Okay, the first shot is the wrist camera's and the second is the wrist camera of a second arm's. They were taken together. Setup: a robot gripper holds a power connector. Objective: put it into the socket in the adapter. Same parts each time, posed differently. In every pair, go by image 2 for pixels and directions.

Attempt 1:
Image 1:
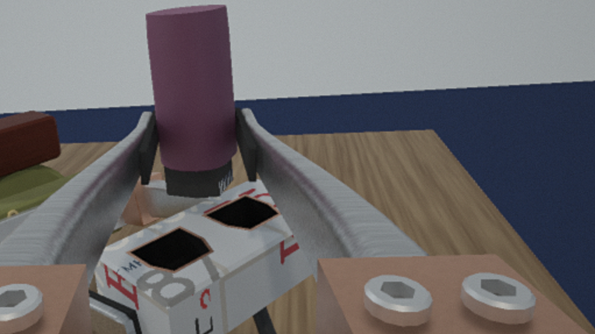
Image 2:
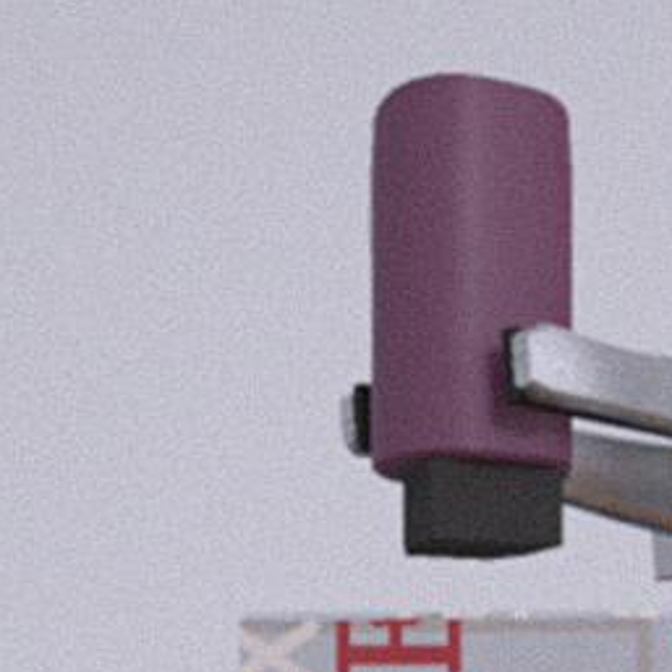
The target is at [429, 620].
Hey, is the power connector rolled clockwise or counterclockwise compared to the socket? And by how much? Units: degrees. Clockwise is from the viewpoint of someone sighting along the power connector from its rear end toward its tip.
counterclockwise, 25°

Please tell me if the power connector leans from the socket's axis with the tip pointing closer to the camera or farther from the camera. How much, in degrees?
0°

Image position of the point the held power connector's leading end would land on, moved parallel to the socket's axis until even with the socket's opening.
[472, 614]

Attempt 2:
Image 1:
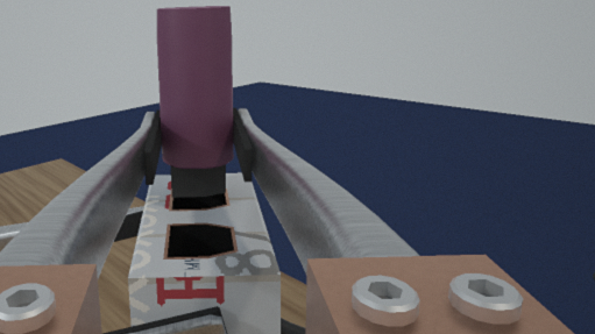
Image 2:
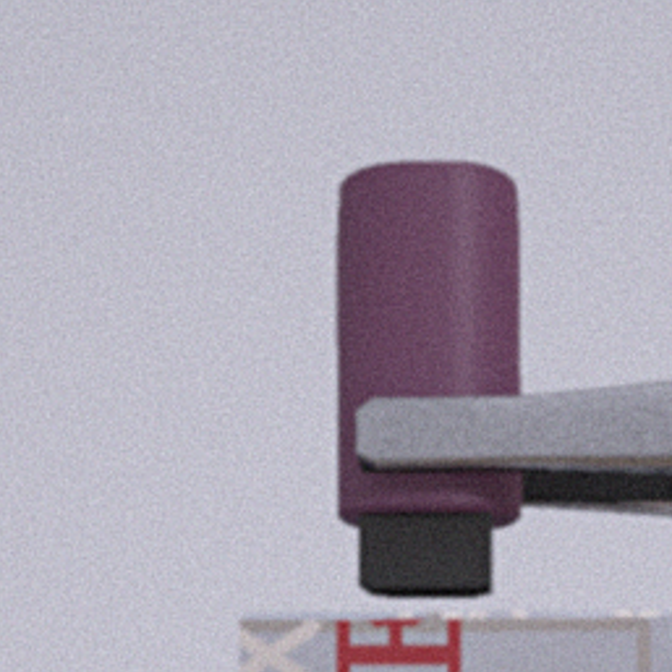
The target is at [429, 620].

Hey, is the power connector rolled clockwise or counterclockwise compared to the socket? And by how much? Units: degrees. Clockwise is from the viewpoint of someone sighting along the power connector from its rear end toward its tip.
0°

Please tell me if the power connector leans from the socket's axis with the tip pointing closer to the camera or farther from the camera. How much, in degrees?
0°

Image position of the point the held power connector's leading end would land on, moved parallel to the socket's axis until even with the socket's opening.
[429, 620]

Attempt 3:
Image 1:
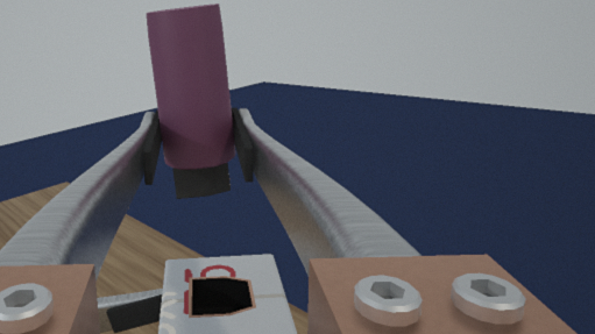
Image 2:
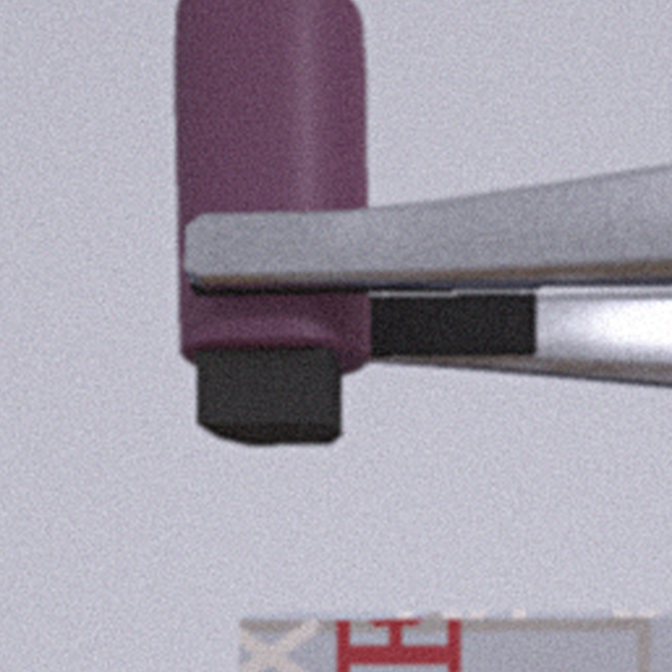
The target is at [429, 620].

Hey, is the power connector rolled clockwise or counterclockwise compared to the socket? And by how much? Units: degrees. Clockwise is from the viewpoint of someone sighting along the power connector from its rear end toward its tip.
clockwise, 1°

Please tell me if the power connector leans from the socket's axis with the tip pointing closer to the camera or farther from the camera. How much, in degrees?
farther, 3°

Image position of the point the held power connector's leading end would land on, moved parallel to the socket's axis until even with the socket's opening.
[277, 620]

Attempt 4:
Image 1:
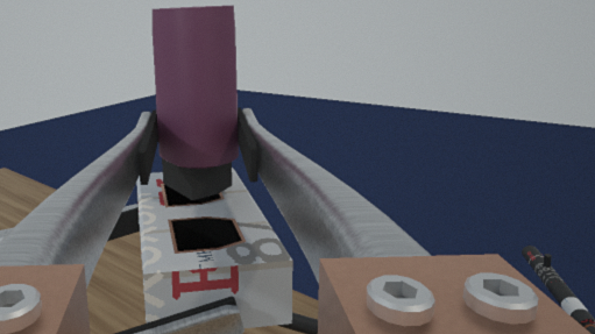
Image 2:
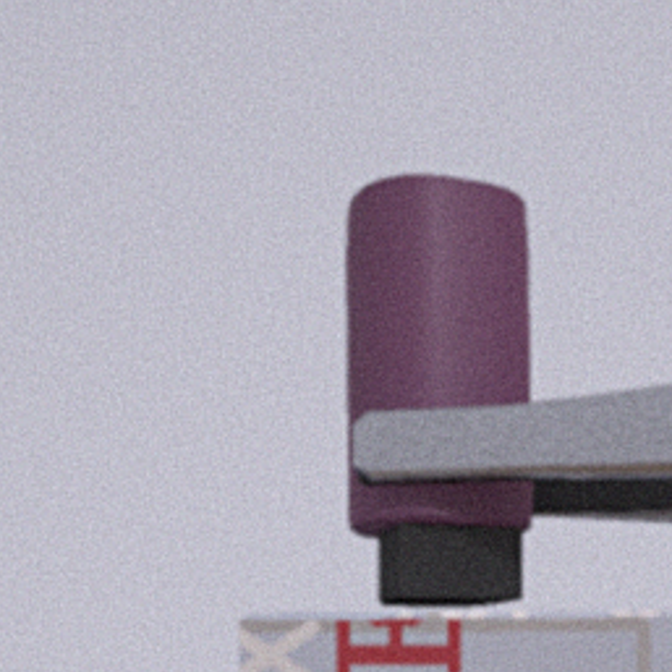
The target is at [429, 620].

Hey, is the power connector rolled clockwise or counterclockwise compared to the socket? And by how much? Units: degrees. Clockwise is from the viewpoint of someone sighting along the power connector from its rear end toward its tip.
counterclockwise, 24°

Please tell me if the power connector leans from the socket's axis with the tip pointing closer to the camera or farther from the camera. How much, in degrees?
farther, 1°

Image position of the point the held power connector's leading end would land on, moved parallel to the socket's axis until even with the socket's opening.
[441, 622]

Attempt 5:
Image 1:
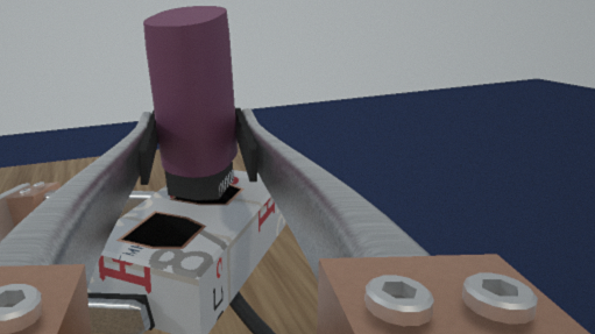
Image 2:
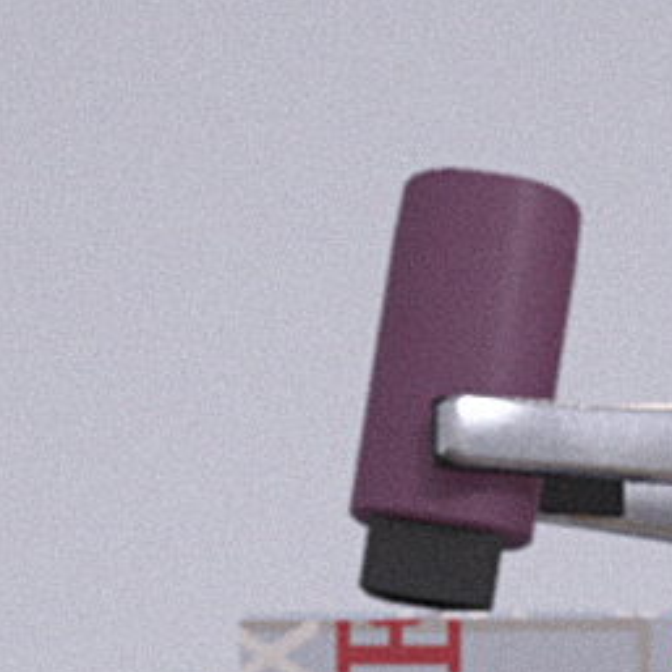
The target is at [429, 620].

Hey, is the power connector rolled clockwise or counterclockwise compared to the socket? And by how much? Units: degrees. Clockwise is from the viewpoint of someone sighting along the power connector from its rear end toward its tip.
counterclockwise, 1°

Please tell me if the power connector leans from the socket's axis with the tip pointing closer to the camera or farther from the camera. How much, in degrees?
0°

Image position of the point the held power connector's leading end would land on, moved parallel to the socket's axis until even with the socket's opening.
[428, 619]
